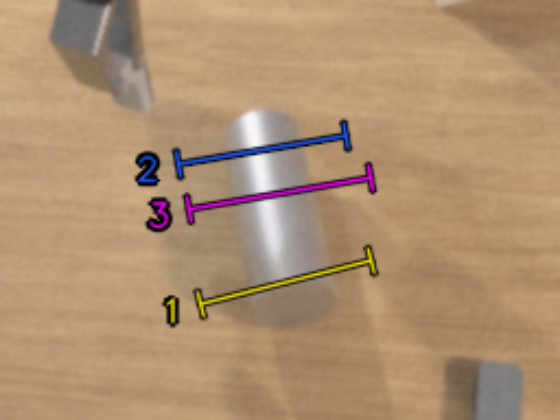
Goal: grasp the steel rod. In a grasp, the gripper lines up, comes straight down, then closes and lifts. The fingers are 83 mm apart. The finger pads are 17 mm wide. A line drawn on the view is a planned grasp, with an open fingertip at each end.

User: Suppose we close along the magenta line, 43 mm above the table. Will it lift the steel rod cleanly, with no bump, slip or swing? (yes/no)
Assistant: no
